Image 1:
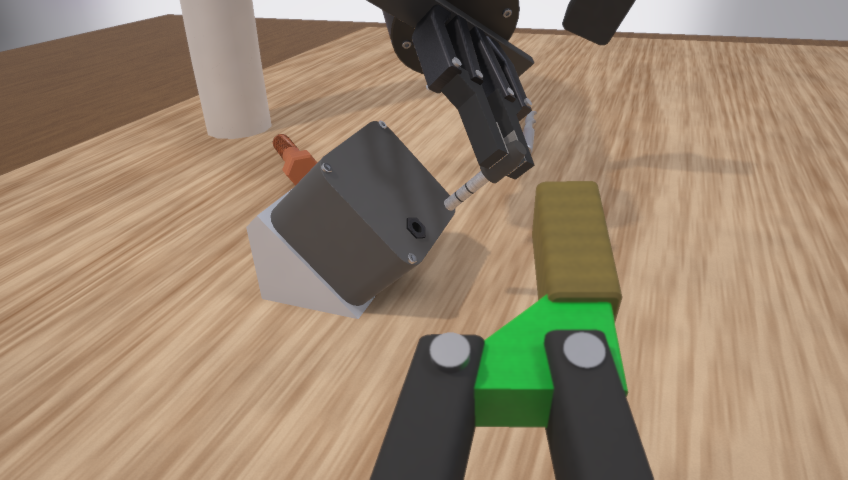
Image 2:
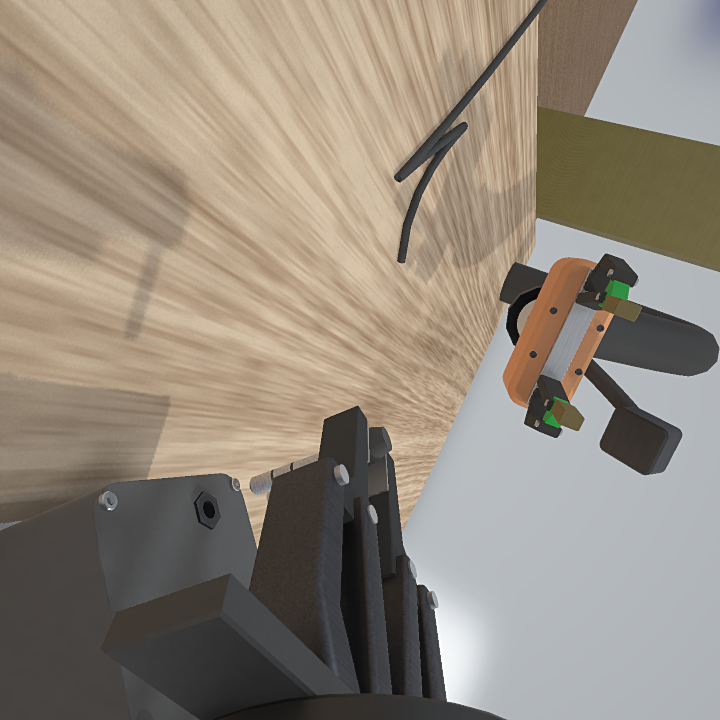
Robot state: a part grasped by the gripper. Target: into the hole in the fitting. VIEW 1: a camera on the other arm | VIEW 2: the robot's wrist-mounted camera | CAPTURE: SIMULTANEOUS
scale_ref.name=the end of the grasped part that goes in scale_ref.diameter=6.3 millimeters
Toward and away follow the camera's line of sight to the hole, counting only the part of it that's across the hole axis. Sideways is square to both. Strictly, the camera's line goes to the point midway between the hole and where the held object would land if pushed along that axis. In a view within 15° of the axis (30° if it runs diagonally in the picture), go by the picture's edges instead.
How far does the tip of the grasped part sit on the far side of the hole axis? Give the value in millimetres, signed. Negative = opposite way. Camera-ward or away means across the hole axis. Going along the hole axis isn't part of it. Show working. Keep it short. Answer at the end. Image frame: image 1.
Image 1: tip at (447, 206), hole at (416, 227)
Image 2: tip at (252, 486), hole at (208, 509)
Let g be the gap along the axis, d the offset away from image 1's camera, and s the offset downward in image 1
s ≈ 1.2 mm
In image 1 it looks 18.7 mm out along the axis: 0.82 g + 0.57 d = 18.7
In image 2 it looks 15.7 mm out along the axis: 0.82 g - 0.55 d + 0.14 s = 15.7
Solving: g = 20.8 mm, d = 2.8 mm
So: +2.8

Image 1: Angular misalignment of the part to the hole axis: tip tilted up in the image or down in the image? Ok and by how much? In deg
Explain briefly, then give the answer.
Tip at (447, 206)
50 mm back along its center line: (519, 147)
If it were straight, that would be at (521, 148)
The difference has a component of 1.7 px up in the image
At about 2.2 px/mm, that's 1.7 / 2.2 = 0.8 mm
Its tail end leans asin(0.8 / 50) = 1° that way, so its tip points down in the image
So: down, 1 degree
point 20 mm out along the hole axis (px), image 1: (442, 207)
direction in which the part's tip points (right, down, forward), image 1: [-0.64, 0.49, 0.59]
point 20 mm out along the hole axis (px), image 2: (256, 491)
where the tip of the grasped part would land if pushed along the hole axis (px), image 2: (203, 506)
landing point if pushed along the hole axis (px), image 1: (420, 227)
